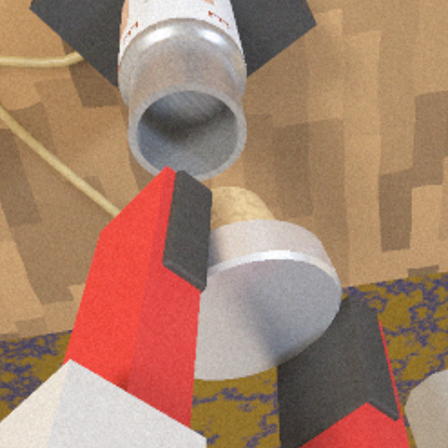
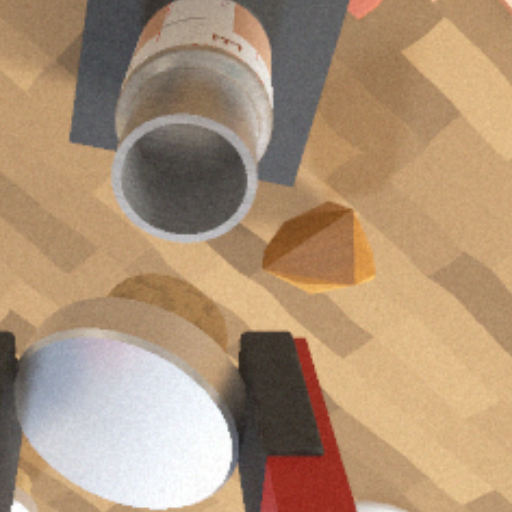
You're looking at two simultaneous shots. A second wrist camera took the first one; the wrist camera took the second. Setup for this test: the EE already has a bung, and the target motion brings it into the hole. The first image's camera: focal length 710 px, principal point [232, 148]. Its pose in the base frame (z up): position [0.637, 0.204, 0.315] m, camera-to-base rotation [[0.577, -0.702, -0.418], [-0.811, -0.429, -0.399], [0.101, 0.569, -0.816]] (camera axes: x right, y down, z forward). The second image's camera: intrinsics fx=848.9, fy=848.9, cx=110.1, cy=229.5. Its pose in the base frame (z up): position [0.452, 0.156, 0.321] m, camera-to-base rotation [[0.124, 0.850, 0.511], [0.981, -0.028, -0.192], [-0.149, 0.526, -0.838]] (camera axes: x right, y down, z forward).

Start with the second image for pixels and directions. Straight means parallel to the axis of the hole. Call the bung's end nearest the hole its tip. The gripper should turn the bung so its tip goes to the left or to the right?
So the tip goes to the left.
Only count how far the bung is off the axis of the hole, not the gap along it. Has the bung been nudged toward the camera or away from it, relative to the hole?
Away from it
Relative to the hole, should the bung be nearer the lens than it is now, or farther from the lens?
Nearer
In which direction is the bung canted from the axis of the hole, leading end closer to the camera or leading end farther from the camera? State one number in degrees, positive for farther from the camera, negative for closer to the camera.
-3
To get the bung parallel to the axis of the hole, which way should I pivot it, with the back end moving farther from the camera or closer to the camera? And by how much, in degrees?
Closer, 3°
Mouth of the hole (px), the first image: [188, 135]
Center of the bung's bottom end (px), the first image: [216, 226]
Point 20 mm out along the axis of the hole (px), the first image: [191, 177]
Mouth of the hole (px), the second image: [183, 181]
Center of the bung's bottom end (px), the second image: [164, 326]
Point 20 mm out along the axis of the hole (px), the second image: [176, 225]
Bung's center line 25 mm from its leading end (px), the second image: [123, 416]
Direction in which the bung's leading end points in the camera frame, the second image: [0.33, -0.53, 0.78]
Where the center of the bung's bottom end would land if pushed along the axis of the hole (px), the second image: [183, 206]
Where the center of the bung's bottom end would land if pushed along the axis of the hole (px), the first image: [202, 119]
